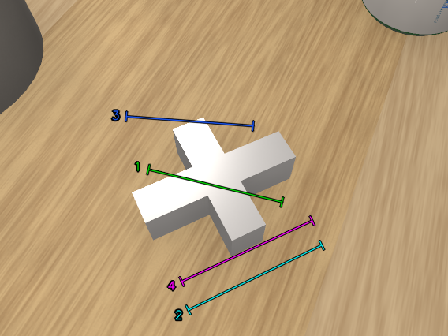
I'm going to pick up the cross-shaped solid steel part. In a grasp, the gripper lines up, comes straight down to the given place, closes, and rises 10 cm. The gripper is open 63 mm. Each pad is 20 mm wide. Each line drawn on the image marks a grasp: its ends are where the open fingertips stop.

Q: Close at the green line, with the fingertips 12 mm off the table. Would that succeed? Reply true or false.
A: true
